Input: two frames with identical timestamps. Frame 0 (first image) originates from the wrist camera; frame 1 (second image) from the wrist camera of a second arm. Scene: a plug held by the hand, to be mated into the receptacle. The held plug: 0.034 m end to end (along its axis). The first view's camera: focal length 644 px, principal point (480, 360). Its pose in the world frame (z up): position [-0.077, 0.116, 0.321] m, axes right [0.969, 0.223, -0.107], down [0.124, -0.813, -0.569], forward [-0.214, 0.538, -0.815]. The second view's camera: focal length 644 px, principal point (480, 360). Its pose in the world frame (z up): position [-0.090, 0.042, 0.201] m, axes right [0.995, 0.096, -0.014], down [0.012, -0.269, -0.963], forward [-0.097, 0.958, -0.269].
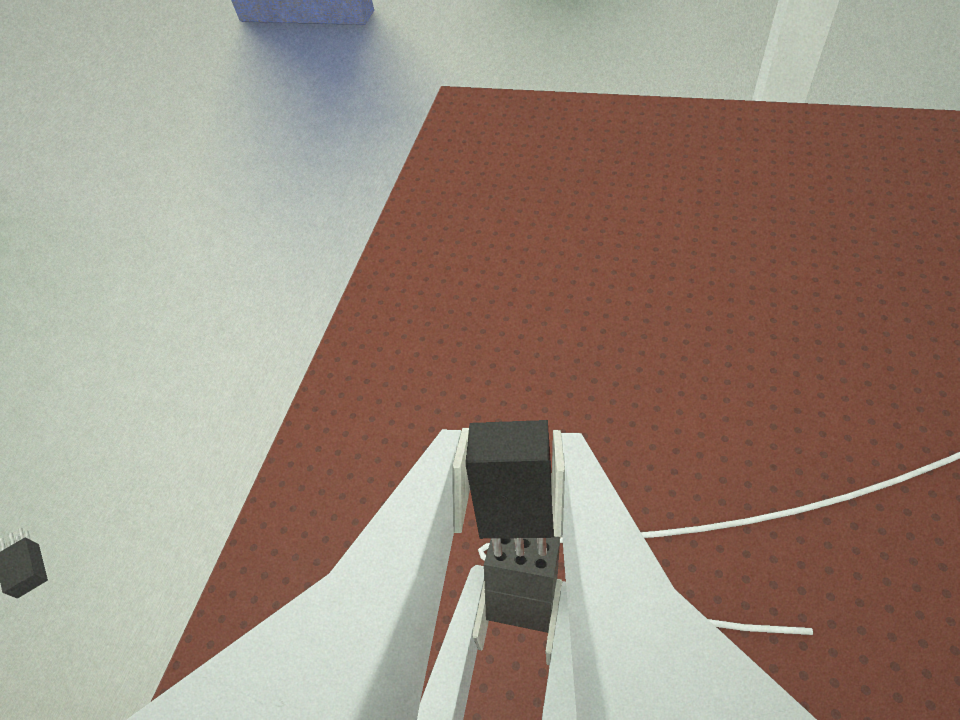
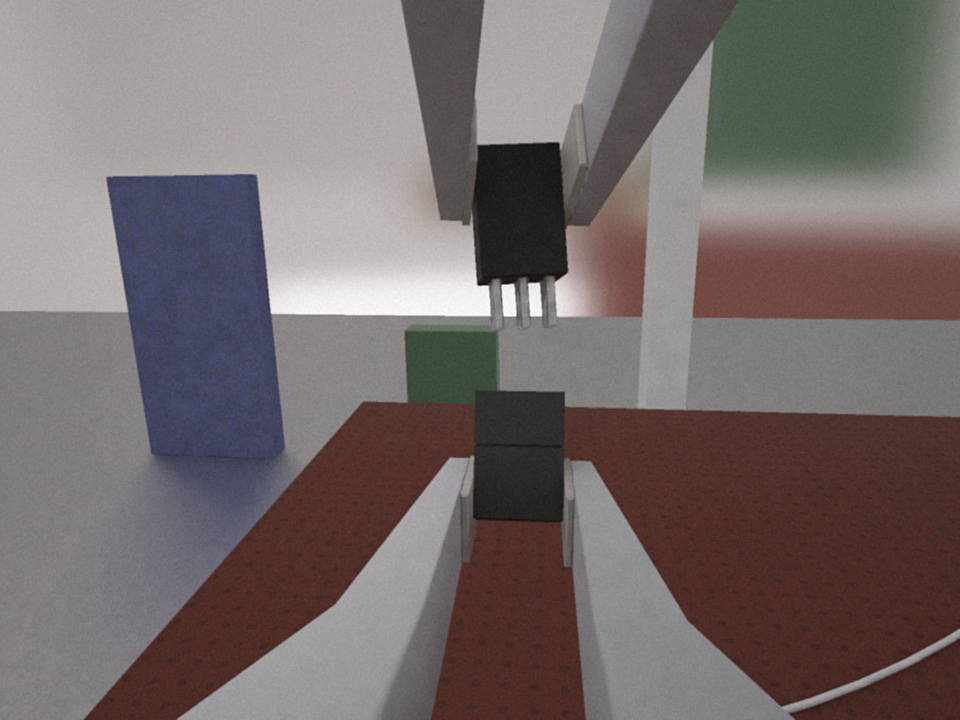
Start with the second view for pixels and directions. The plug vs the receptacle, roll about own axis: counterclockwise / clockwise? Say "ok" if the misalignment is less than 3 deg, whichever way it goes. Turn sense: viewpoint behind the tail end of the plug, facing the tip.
Counterclockwise
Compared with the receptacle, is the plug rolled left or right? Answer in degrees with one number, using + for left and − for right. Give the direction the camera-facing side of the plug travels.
-9.6
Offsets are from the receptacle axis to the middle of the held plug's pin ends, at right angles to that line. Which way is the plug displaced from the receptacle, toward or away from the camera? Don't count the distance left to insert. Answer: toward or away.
toward
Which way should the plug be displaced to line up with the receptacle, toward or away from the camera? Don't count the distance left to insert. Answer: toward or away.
away
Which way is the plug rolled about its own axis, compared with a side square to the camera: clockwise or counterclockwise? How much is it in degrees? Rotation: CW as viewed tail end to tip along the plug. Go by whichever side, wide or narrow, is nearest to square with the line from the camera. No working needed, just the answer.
8.9 deg counterclockwise
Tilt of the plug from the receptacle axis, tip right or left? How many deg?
4.6 deg right
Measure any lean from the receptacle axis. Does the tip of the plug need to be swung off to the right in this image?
No.
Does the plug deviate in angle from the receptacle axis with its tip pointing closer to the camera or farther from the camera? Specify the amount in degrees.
2.5 deg farther
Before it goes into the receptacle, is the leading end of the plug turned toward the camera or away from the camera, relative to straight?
away
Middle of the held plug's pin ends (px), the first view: (520, 543)
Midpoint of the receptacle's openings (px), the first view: (522, 550)
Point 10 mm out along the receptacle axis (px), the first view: (523, 525)
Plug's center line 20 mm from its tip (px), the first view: (513, 486)
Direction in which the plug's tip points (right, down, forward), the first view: [0.12, 0.78, 0.61]
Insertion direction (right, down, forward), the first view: [0.03, 0.80, 0.60]
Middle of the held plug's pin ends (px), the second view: (524, 328)
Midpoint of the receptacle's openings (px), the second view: (520, 391)
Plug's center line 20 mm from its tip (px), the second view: (517, 225)
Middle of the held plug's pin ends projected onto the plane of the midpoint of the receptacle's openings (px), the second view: (523, 390)
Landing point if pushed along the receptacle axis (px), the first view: (520, 574)
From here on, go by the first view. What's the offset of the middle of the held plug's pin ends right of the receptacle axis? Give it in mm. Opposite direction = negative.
-0.5
